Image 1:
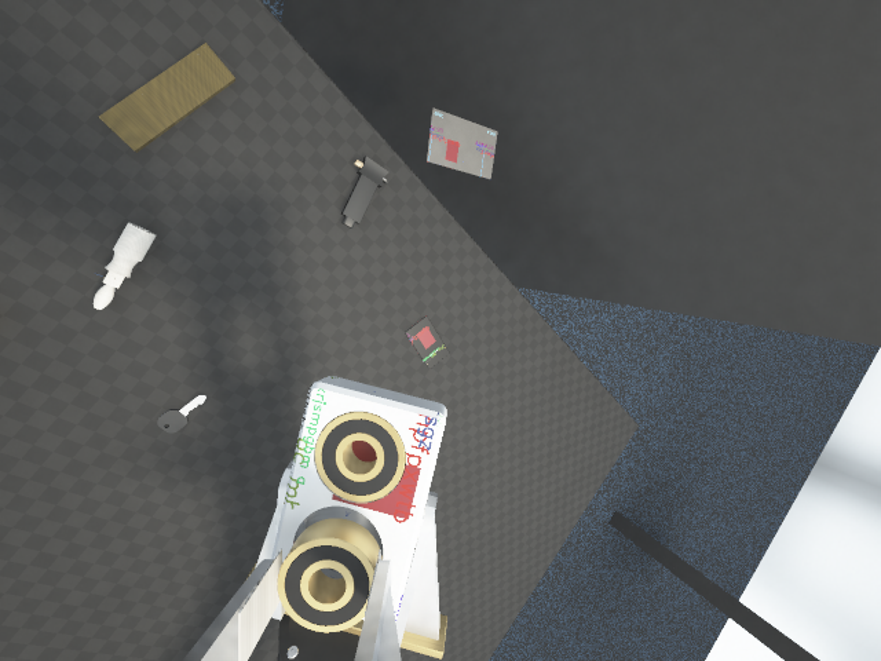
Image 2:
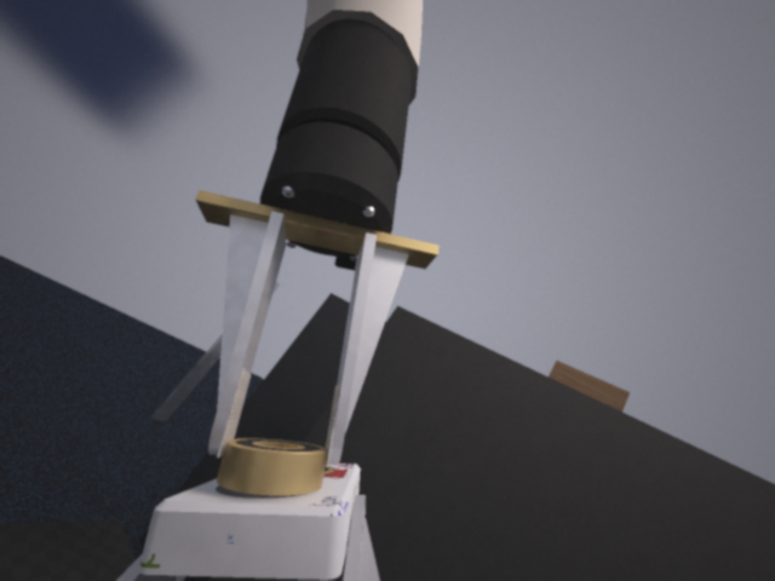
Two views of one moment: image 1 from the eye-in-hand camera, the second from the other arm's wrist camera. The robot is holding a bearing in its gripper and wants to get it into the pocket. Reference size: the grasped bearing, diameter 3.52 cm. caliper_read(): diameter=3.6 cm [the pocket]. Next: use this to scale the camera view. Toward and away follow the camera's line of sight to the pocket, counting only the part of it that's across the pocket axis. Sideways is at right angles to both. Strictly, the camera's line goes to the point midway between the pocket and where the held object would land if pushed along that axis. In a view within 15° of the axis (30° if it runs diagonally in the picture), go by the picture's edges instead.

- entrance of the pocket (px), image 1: [337, 551]
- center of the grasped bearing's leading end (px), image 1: [336, 562]
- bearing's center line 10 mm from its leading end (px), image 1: [328, 582]
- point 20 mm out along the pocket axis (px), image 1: [317, 590]
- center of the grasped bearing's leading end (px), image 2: [271, 482]
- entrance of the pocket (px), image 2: [271, 485]
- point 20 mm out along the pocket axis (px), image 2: [280, 425]
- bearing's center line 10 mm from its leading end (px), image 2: [278, 450]
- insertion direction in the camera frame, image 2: [-0.03, 0.93, -0.37]
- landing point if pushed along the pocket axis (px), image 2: [270, 487]
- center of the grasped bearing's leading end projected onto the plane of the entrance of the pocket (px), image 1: [337, 559]

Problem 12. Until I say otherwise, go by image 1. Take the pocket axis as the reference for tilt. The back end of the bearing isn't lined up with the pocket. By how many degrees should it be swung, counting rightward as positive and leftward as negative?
-4.1°

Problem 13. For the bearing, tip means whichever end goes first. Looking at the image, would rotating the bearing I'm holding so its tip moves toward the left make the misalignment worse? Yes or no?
Yes

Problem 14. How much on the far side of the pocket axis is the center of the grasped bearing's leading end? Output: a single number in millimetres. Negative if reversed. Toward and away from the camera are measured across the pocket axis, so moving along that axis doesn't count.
2.8

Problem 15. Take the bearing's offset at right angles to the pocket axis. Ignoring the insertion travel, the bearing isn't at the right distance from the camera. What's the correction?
Bring it closer to the camera.
